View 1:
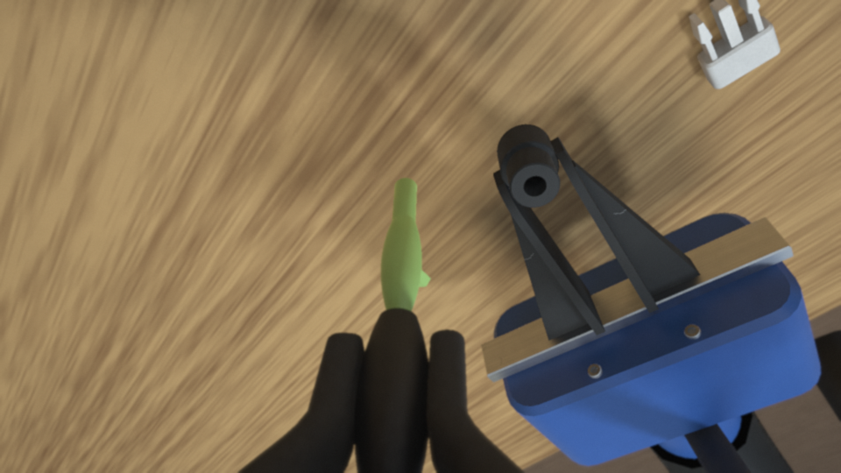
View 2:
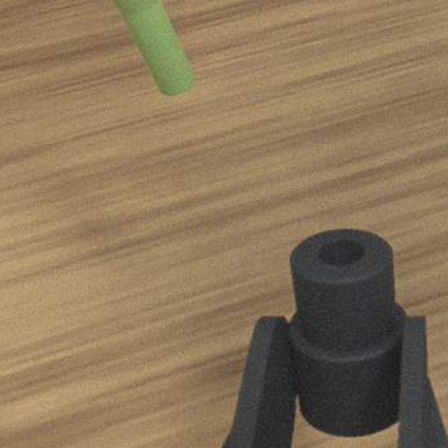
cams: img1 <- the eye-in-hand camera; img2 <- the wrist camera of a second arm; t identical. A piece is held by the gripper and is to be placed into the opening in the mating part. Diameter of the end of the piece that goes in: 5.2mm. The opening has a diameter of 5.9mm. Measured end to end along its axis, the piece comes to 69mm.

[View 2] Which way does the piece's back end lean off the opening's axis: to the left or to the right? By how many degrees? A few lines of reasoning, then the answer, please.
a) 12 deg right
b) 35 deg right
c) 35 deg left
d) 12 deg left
Tip at x=177, y=84
10 mm back along its center line: x=145, y=16
If it were straight, that would be at x=161, y=7
The difference has a component of 16.3 px to the left
At about 8.26 px/mm, that's 16.3 / 8.26 = 2.0 mm
Its back end leans asin(2.0 / 10) = 12° that way, so its tip points to the right
So: d

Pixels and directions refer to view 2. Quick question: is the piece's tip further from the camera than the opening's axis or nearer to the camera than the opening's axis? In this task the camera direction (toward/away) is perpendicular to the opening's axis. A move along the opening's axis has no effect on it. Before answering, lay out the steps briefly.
View 2: tip at x=177, y=84, opening at x=341, y=252
View 1: tip at x=405, y=185, opening at x=535, y=186
Let g be the gap along the axis, d the offset away from view 2's camera, and s the offset to the right in view 2
s ≈ -17.1 mm
In view 2 it looks 24.1 mm out along the axis: 0.86 g + 0.51 d + 0.05 s = 24.1
In view 1 it looks -8.9 mm out along the axis: 0.46 g - 0.79 d - 0.4 s = -8.9
Solving: g = 12.8 mm, d = 27.4 mm
So: Further

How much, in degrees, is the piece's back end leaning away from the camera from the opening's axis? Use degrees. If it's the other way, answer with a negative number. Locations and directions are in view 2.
-12
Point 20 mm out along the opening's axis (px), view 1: x=547, y=226
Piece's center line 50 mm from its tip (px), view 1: x=394, y=386
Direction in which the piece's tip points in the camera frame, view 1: [0.02, -0.74, 0.67]
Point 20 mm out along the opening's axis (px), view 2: x=325, y=93
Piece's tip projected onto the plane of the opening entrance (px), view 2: x=195, y=171
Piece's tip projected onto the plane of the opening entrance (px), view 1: x=409, y=163

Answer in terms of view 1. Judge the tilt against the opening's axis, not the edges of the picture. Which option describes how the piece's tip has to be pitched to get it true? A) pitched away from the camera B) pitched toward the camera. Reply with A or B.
A

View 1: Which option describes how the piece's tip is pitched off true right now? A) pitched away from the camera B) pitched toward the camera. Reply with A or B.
B

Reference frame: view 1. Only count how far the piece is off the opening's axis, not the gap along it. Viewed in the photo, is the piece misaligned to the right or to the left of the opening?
Left

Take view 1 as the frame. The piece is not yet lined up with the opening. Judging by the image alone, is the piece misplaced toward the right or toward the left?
Toward the left
